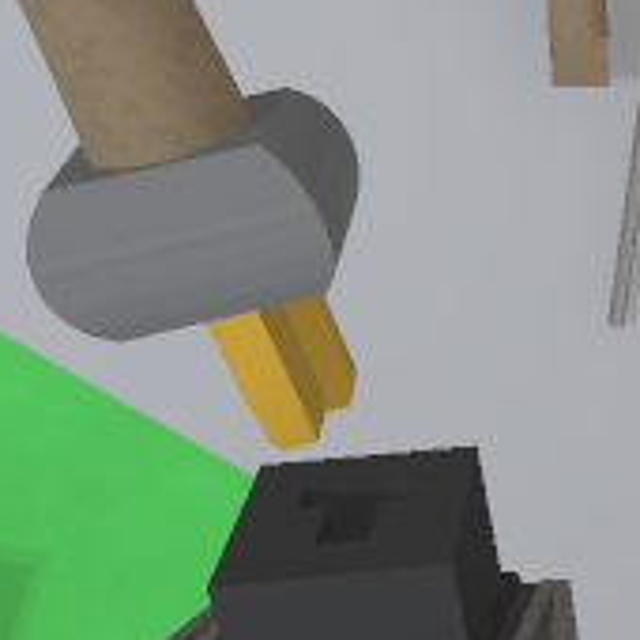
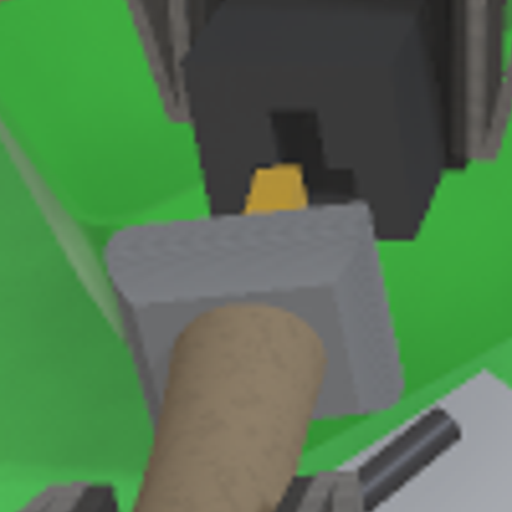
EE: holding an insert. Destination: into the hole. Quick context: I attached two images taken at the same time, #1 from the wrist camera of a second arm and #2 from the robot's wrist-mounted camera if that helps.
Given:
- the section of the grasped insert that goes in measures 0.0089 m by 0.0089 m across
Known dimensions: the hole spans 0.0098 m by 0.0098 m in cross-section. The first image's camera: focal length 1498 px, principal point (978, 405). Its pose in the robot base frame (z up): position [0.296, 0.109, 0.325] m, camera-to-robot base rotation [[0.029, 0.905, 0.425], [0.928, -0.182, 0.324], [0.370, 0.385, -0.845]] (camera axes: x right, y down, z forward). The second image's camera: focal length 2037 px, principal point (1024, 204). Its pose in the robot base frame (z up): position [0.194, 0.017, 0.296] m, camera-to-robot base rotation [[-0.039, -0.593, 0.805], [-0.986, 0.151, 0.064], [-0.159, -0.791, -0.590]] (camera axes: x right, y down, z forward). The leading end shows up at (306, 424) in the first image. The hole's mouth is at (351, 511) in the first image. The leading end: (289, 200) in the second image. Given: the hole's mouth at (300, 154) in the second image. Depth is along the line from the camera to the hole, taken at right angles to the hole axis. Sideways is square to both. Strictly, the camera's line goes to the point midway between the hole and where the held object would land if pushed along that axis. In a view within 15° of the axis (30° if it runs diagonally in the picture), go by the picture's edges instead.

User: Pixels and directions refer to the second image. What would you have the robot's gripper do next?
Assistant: Swing the insert's rear end 7° left and 6° away from the camera, pivoting on its leading end. Twist it 3° clockwise, as seen from its rear end. Move the insert 1.1 mm left and 1.5 mm away from the camera. Then guide it straight in.
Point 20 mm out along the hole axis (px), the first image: (302, 311)
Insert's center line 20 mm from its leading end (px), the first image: (208, 216)
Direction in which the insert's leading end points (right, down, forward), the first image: [0.15, 0.83, 0.54]
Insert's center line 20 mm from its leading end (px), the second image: (260, 316)
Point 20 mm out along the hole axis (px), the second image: (238, 267)
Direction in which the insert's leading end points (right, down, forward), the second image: [-0.18, -0.50, 0.85]
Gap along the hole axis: 9.6 mm
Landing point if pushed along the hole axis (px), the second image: (317, 148)
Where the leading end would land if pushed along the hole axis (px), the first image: (330, 517)
